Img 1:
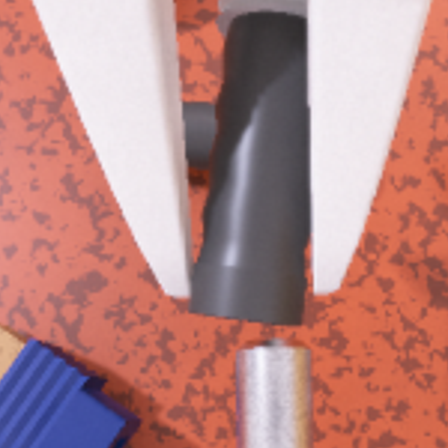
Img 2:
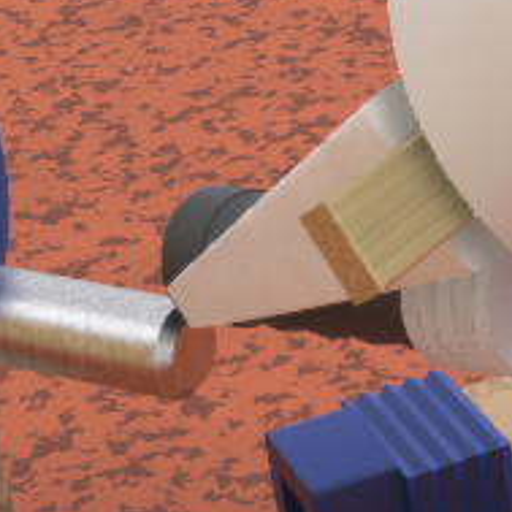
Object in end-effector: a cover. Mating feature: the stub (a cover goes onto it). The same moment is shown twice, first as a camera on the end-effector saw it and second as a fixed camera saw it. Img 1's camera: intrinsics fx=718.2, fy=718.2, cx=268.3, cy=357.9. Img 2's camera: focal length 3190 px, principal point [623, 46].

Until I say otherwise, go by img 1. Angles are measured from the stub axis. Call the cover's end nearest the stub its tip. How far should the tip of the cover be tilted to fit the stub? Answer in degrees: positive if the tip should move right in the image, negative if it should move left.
+8.4°

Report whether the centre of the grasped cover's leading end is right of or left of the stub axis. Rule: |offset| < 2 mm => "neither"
Left

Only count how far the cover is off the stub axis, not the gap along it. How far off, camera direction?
14.6 mm too close to the camera.

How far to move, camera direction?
14.6 mm away from the camera.

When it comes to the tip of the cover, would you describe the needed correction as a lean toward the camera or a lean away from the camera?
Toward

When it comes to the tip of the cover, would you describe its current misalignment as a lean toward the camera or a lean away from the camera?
Away
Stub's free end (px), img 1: [273, 341]
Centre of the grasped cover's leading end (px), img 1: [244, 320]
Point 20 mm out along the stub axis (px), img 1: [271, 242]
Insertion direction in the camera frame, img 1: [0.02, 1.00, -0.08]
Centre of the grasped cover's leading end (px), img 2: [211, 253]
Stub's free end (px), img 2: [194, 352]
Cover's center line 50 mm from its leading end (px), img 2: [457, 285]
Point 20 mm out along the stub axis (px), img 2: [304, 374]
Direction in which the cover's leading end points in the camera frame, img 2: [-0.77, -0.05, 0.64]
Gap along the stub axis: 2.4 mm
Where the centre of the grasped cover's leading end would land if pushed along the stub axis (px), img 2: [198, 251]
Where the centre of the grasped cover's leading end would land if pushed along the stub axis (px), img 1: [245, 333]

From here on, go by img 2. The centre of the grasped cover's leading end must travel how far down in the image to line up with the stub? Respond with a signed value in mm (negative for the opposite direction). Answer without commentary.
14.9

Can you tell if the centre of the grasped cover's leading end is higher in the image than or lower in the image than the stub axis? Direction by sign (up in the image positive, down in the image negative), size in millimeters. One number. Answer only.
14.9

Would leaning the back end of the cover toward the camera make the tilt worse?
Yes
